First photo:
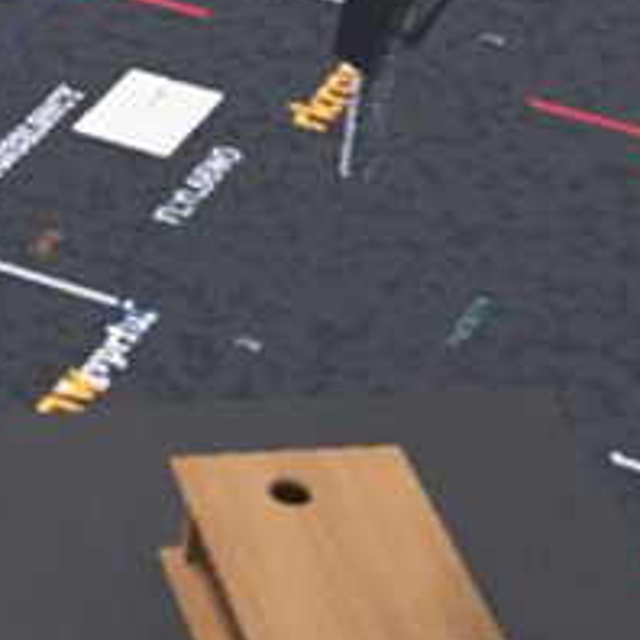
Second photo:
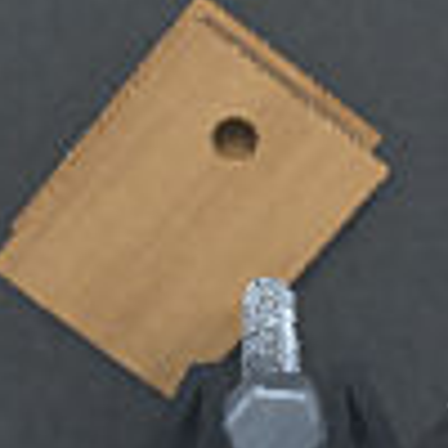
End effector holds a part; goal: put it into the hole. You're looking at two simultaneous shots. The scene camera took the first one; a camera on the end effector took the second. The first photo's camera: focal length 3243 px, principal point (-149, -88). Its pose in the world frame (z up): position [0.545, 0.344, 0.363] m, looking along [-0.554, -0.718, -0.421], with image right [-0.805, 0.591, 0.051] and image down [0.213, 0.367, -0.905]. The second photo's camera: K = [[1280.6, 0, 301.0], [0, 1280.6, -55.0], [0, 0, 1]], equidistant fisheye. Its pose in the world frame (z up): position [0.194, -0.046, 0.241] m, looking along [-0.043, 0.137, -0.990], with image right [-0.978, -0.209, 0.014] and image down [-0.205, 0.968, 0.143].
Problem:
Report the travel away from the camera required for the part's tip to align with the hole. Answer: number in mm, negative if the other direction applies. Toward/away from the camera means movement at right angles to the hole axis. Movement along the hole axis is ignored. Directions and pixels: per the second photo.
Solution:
-0.6
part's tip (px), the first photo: (357, 173)
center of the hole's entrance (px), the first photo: (291, 491)
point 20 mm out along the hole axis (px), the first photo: (304, 395)
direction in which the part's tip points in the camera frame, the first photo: [-0.07, 0.91, 0.40]
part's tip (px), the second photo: (268, 297)
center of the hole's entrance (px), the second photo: (234, 141)
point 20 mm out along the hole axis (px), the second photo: (230, 179)
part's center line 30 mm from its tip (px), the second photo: (274, 417)
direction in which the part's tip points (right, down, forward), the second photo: [-0.04, -0.14, 0.99]
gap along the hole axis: 62.1 mm
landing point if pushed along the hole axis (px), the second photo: (272, 147)
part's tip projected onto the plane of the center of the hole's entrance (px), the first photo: (317, 479)
